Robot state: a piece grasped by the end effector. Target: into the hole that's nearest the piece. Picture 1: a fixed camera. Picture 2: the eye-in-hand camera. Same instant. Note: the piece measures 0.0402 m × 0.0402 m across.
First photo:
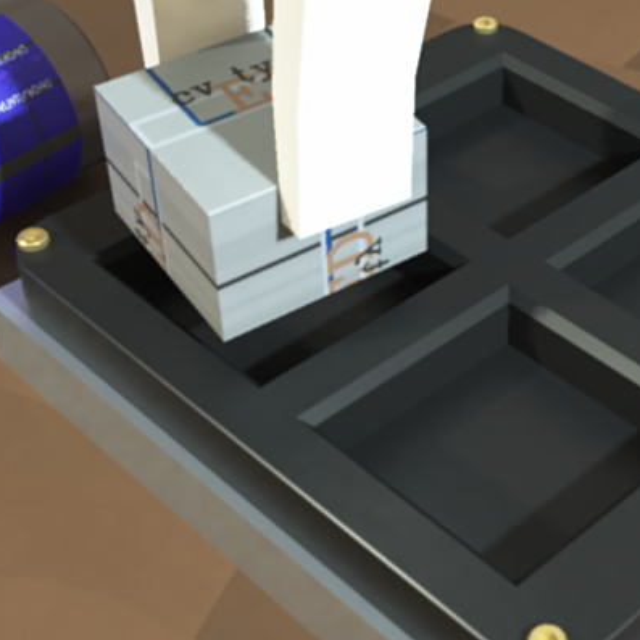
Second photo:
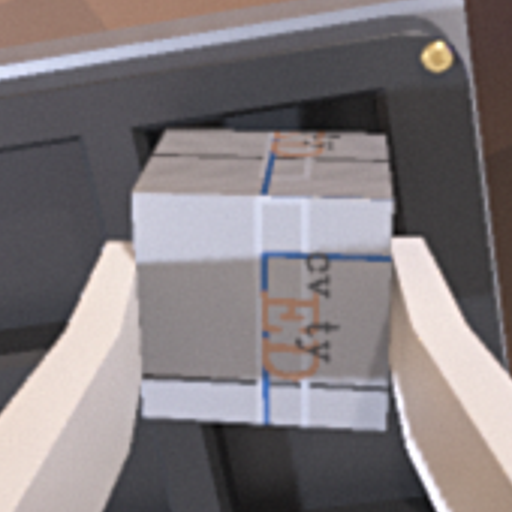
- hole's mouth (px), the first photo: (281,258)
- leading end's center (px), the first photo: (270,231)
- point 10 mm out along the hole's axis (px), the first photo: (277,214)
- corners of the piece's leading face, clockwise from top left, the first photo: (115,211), (309,136), (426,250), (224,342)
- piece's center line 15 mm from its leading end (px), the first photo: (264,166)
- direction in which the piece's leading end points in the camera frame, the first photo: [-0.06, 0.75, 0.66]
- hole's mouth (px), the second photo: (278,222)
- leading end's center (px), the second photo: (275,232)
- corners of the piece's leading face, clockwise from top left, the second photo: (167,129), (384,134), (380,331), (175,322)
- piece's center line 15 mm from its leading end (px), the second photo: (268,272)
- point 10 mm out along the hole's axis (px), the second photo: (277,248)
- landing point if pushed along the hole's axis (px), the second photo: (276,213)
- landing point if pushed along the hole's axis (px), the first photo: (272,263)
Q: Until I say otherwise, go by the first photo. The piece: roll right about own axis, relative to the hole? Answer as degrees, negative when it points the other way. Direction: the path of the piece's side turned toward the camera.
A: -9.2
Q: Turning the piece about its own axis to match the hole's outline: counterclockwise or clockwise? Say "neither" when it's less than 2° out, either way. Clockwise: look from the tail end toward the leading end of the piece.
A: counterclockwise
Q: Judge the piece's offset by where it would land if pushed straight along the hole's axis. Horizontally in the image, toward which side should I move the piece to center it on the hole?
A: The right.
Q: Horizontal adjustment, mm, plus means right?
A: 1.6 mm
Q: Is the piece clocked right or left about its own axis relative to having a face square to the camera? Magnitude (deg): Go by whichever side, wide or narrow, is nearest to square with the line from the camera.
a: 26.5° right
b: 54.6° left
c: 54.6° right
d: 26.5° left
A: a
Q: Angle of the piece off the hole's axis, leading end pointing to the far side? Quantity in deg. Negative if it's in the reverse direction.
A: 4.5
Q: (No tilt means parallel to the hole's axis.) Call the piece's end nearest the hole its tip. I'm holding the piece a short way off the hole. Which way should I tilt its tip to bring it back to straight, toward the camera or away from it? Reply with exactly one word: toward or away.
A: toward
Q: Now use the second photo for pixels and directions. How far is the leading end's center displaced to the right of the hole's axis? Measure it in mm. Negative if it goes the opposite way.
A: -0.4
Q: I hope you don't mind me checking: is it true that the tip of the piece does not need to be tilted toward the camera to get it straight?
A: No
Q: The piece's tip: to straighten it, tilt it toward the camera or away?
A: Toward, by 2.1°.
